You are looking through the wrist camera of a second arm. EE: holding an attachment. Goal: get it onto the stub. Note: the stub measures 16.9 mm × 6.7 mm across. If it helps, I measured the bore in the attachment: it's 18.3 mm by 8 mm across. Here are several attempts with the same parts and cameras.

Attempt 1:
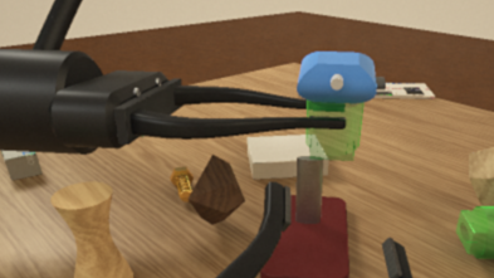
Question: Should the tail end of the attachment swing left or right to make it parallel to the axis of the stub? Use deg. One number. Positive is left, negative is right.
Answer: 0.0
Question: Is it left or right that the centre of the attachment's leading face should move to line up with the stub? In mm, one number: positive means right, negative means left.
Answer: -13.1
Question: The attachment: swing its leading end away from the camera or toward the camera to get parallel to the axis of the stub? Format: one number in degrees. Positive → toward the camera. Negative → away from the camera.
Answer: +9.0
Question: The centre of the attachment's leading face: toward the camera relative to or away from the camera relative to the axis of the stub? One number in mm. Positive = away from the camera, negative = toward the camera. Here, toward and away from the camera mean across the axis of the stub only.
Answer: +1.4
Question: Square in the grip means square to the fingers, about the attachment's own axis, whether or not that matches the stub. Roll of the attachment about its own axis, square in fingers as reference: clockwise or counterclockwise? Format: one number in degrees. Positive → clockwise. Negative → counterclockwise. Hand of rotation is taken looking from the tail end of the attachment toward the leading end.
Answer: 0.0
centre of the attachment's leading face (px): (331, 153)
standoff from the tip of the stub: 3.3 mm

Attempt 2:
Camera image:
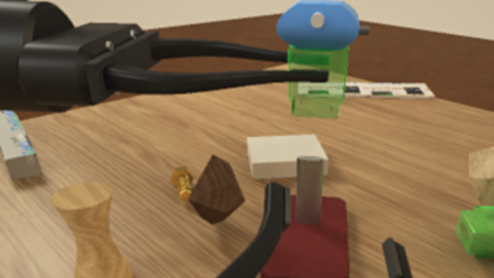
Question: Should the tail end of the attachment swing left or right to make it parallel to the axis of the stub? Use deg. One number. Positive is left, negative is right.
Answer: 0.0
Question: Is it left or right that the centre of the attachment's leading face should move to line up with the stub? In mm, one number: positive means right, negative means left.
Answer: -2.2
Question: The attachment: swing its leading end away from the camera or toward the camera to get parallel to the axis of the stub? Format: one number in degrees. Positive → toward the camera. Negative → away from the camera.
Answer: 0.0
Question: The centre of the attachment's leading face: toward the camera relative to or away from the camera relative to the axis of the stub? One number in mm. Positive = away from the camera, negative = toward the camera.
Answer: -0.1
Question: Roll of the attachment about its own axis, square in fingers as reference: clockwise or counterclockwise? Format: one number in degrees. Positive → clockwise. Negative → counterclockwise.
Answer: +2.9
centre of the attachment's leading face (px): (315, 113)
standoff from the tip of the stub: 28.6 mm
